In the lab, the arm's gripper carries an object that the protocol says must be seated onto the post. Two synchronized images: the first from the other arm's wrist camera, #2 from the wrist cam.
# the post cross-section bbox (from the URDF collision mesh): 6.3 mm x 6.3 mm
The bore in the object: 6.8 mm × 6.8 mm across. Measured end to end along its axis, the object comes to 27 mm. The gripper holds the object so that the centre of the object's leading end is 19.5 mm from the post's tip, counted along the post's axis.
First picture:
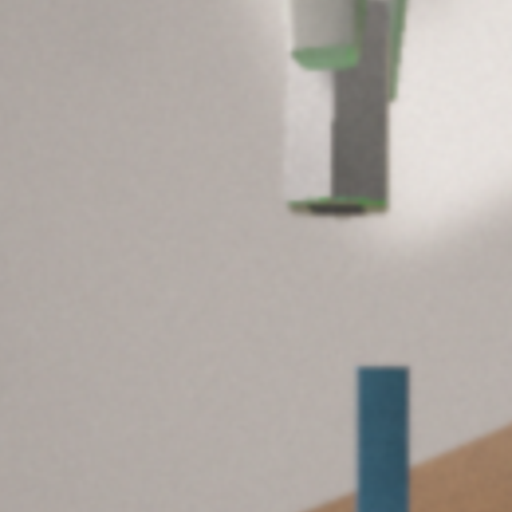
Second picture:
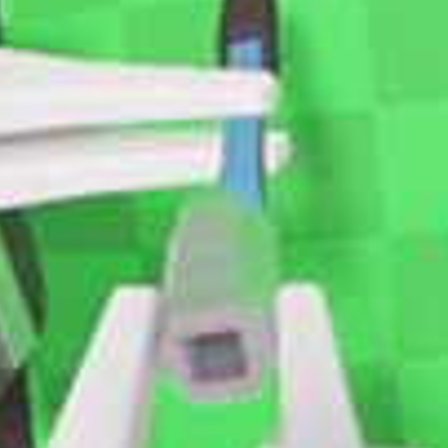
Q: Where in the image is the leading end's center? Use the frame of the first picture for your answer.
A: (337, 209)

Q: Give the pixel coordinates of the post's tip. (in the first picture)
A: (382, 365)

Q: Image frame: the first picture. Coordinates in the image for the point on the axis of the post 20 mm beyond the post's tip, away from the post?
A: (382, 206)

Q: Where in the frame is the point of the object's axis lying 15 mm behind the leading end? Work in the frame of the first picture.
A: (339, 95)

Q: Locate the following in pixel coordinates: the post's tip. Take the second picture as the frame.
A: (241, 204)

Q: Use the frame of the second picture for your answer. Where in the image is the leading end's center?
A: (223, 237)

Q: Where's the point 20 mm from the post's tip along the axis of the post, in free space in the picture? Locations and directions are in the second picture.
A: (238, 274)

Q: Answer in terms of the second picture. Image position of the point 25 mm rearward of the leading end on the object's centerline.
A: (215, 349)

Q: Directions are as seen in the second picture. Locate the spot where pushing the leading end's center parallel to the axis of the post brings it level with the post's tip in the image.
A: (227, 171)

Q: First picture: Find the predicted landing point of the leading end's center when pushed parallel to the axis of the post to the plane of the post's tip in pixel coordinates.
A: (336, 365)

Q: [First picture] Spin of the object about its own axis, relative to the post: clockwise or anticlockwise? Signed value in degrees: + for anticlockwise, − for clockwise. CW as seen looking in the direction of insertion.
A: -1

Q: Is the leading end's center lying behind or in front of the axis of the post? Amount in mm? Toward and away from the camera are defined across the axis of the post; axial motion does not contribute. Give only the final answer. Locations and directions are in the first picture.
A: In front, 0.3 mm

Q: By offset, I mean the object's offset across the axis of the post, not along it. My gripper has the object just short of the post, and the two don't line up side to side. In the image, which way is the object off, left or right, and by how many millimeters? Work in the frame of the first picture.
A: Left, 5.7 mm

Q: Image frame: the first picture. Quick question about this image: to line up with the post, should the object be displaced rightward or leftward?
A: It should be displaced rightward.

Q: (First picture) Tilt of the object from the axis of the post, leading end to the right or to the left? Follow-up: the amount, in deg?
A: 0°

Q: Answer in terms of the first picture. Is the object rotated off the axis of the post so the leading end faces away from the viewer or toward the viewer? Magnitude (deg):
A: 0°
